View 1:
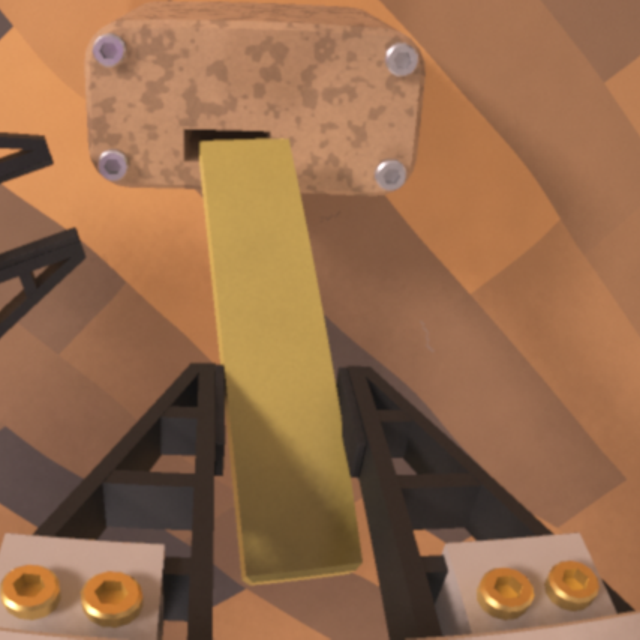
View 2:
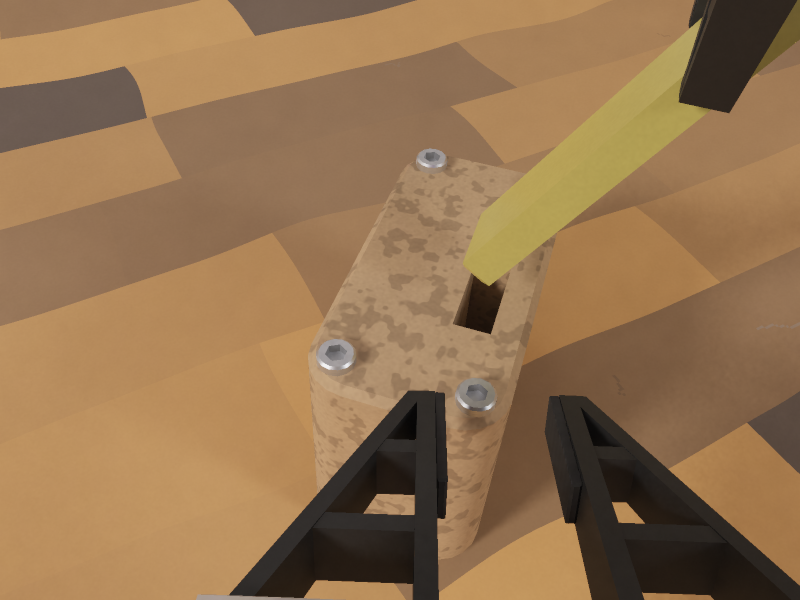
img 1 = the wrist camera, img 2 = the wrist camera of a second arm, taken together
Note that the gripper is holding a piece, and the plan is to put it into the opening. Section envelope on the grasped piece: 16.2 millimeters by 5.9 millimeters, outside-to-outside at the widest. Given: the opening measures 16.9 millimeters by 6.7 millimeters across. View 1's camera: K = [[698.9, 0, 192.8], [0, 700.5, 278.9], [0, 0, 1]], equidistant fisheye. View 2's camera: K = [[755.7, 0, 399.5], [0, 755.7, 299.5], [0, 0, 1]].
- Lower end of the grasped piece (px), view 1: [243, 146]
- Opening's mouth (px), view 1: [226, 146]
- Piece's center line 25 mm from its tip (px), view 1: [260, 262]
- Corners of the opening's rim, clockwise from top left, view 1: [183, 128], [270, 131], [269, 163], [183, 161]
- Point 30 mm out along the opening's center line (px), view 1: [220, 200]
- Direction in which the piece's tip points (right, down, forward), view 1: [-0.08, -0.87, 0.49]
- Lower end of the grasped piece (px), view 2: [481, 251]
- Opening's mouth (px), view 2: [483, 294]
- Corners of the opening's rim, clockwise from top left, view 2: [476, 258], [511, 267], [490, 334], [452, 324]
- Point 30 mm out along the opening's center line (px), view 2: [509, 155]
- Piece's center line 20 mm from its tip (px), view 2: [566, 179]
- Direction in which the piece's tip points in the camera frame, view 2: [-0.60, 0.52, 0.61]
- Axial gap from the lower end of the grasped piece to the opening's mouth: 7.0 mm
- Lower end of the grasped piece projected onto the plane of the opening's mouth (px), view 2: [476, 279]
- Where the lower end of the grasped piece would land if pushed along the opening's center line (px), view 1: [243, 136]
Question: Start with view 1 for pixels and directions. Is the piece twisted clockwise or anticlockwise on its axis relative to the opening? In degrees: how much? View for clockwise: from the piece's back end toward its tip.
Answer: 1.1° clockwise
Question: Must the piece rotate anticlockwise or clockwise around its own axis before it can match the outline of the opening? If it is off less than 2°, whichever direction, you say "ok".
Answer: ok
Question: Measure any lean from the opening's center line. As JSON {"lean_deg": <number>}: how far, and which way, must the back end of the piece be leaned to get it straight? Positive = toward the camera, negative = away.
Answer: {"lean_deg": 33.0}
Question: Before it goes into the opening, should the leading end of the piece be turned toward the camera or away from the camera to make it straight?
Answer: away
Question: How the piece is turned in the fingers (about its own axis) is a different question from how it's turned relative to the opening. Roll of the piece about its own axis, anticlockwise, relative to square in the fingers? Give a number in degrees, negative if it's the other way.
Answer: -1.4
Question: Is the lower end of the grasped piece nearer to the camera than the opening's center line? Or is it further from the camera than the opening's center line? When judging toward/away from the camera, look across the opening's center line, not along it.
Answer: Nearer
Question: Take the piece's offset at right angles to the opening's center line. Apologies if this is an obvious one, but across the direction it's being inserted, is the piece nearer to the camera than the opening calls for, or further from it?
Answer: nearer
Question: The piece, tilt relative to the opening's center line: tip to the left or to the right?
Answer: Left
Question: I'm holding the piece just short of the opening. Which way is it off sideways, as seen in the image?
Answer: Right.
